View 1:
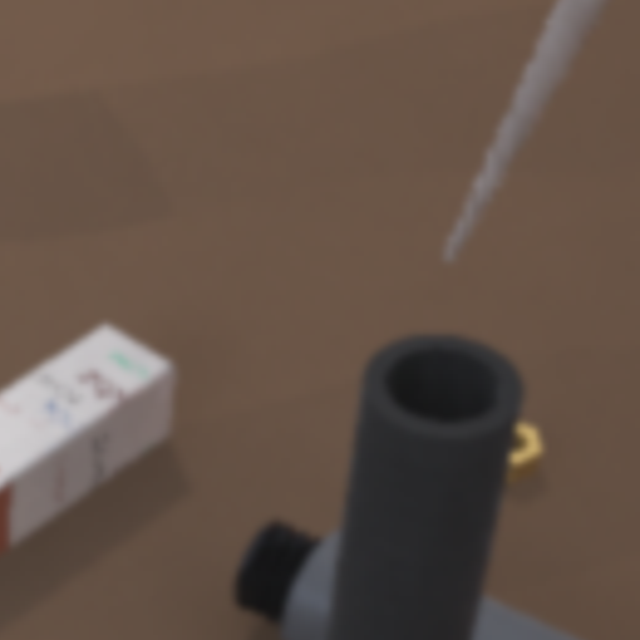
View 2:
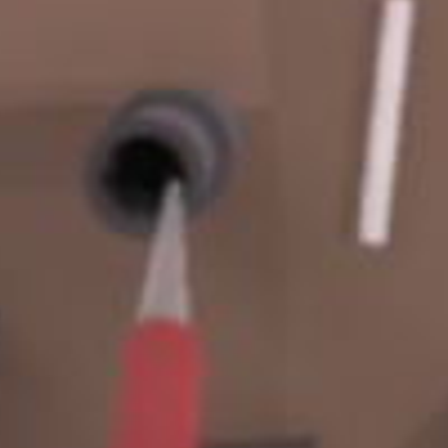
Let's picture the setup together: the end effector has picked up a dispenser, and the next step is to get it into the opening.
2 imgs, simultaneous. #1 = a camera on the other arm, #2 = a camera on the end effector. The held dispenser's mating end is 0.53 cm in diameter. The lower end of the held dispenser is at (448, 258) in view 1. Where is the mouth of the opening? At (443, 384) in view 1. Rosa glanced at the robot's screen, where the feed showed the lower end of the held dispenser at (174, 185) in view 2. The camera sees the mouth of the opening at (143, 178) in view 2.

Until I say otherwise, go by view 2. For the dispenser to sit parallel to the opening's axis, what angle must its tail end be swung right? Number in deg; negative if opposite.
-1
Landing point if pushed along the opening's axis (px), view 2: (179, 179)
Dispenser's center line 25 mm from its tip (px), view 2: (167, 274)
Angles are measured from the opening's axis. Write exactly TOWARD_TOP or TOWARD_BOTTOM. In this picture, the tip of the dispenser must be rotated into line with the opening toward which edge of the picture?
TOWARD_BOTTOM
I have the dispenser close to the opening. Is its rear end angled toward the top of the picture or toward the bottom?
Bottom
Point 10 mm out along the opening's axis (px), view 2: (138, 183)
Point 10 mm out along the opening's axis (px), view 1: (458, 298)
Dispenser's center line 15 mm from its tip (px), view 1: (522, 117)
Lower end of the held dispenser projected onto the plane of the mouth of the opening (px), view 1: (432, 355)
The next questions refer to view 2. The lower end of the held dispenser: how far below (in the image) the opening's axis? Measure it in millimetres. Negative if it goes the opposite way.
+0.2
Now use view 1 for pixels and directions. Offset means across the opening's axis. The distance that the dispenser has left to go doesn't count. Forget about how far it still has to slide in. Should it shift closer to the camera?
Yes
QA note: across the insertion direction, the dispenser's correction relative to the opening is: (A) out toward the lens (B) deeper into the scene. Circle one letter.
A
